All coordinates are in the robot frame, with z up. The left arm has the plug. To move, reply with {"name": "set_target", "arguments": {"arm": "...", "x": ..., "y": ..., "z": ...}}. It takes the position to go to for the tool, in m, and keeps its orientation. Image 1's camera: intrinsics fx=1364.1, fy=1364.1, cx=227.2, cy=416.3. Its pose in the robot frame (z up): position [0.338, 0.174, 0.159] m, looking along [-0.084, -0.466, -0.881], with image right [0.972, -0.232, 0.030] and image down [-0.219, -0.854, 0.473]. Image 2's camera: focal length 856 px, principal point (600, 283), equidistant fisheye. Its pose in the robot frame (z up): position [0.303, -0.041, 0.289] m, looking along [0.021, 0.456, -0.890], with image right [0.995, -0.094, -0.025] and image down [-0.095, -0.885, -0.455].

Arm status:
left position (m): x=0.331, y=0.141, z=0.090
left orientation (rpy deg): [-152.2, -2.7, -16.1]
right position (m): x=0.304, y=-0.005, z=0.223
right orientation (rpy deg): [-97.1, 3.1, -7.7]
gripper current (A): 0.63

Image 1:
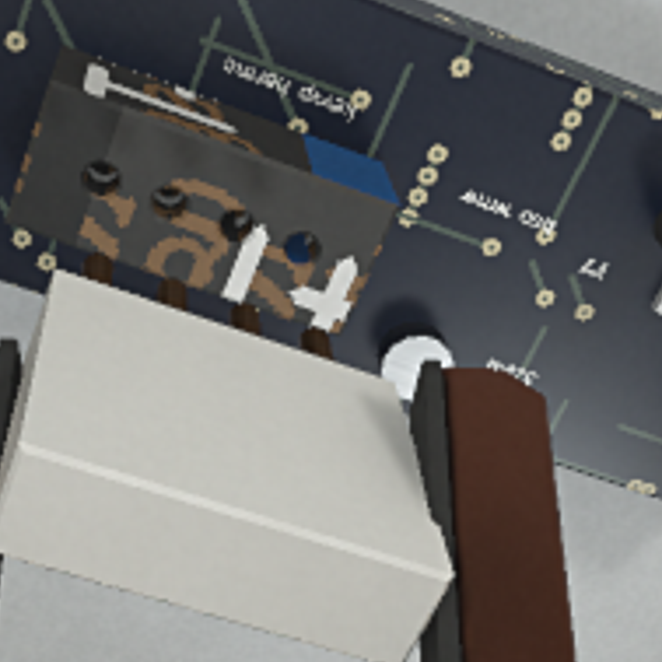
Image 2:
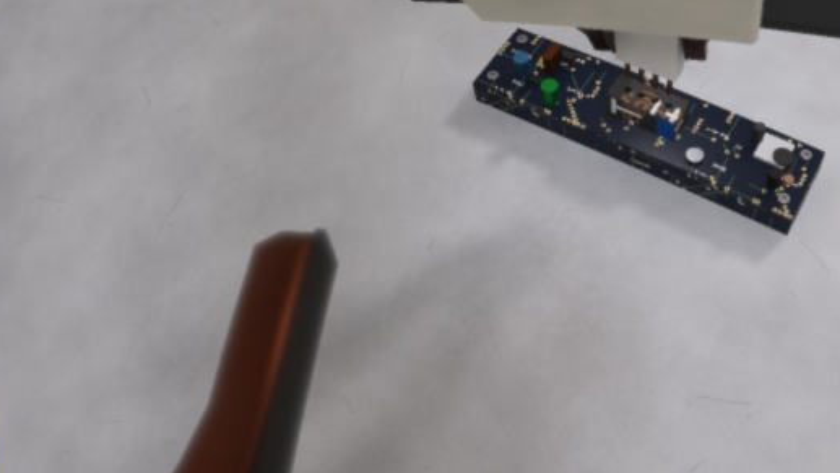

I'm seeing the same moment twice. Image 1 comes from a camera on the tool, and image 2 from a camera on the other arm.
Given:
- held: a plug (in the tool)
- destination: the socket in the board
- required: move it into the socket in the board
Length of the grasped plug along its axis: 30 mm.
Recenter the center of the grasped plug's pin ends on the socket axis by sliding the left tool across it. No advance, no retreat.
{"name": "set_target", "arguments": {"arm": "left", "x": 0.331, "y": 0.143, "z": 0.090}}
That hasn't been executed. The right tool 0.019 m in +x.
{"name": "set_target", "arguments": {"arm": "right", "x": 0.323, "y": -0.005, "z": 0.223}}
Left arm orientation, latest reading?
[-152.2, -2.7, -16.1]
